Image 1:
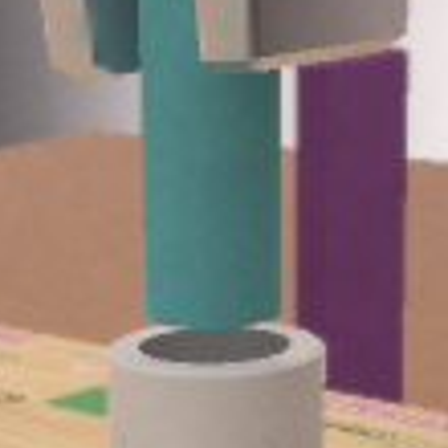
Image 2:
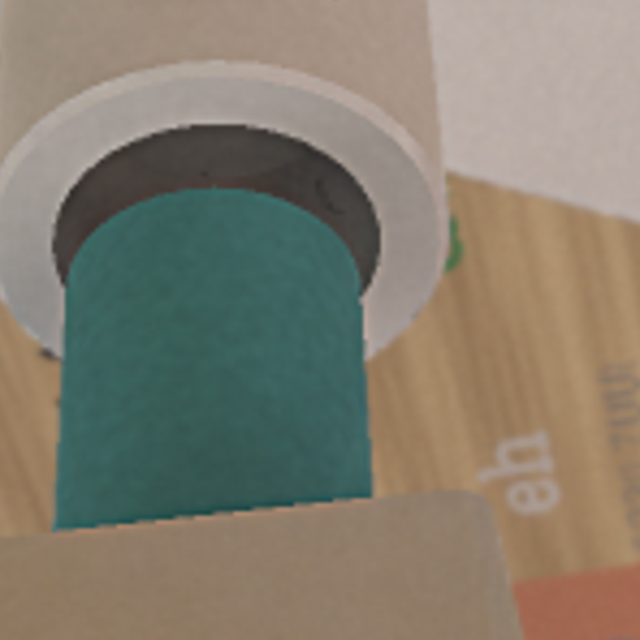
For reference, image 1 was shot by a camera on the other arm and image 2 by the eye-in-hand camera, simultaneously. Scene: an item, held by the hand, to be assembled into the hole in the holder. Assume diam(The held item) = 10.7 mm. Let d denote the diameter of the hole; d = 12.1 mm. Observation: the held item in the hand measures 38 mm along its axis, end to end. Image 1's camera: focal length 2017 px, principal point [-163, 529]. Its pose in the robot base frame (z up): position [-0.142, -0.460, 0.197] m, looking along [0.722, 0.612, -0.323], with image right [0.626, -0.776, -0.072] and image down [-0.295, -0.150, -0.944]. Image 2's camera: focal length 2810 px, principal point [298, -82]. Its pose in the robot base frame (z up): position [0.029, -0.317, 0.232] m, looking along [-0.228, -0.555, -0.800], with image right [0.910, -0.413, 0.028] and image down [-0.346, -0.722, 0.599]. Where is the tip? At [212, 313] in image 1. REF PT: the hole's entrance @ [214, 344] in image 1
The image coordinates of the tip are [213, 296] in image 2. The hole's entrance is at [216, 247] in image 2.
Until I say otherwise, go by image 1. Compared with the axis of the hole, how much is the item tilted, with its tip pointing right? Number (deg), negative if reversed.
0

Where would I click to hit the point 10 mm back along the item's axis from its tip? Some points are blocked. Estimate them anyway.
[211, 188]

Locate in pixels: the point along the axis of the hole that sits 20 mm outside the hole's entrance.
[211, 92]

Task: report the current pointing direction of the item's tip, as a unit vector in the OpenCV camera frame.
[0.07, 0.94, 0.32]

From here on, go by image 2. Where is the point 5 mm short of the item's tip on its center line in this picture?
[214, 398]

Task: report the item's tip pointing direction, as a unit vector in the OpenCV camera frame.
[-0.03, -0.60, 0.80]

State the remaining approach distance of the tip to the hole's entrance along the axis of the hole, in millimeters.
2.6 mm

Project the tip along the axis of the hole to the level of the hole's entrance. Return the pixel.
[213, 247]

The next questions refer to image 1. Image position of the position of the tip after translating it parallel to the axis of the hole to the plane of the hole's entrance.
[213, 345]
